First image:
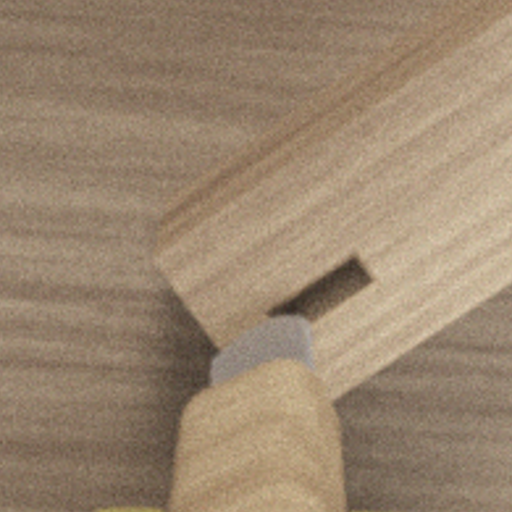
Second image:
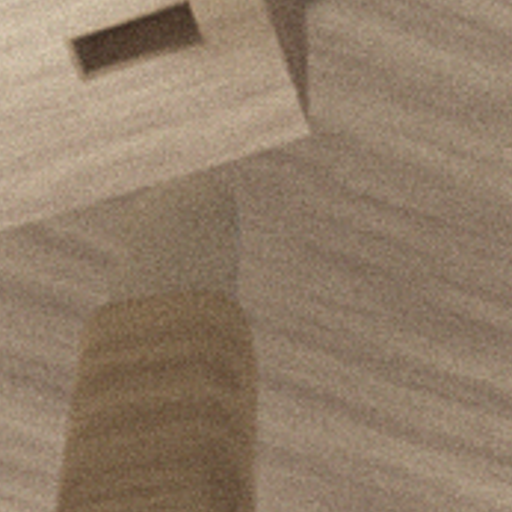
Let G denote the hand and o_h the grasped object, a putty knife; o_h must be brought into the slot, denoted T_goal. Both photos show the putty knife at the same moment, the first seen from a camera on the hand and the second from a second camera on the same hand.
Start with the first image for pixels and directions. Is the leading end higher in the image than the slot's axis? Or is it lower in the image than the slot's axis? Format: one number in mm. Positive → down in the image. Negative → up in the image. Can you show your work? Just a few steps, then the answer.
Leading end at (263, 328), slot at (320, 299)
Gap along the axis ≈ 26.5 mm
Pushed straight in, it lands at (265, 272)
Its miss has a component of 26.9 px up in the image
Scale that way ≈ 7.27 px/mm
Offset = 26.9 / 7.27 = 3.7 mm
So: -3.7
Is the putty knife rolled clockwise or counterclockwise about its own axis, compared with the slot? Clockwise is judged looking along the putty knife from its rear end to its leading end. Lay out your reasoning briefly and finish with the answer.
Across its leading end, its midline runs from (245, 336) to (281, 319)
Matched to the slot, that would run from (247, 338) to (279, 317)
So it's rolled about 9° clockwise
So: clockwise
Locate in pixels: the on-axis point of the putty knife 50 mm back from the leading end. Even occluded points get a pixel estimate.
(258, 466)
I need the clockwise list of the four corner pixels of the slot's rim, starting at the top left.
(266, 315), (355, 256), (374, 283), (286, 342)
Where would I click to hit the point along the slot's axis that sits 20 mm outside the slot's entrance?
(323, 342)
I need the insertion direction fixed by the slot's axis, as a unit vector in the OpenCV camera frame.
[0.00, -0.30, 0.95]
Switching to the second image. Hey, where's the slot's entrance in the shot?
(135, 39)
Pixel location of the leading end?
(182, 182)
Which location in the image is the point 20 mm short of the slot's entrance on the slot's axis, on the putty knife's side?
(126, 108)
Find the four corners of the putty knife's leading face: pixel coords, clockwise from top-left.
(158, 180), (204, 174), (205, 184), (160, 190)
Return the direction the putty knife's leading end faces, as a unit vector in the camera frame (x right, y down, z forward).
[0.03, -0.49, 0.87]
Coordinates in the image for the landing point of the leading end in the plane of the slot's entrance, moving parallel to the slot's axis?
(189, 86)
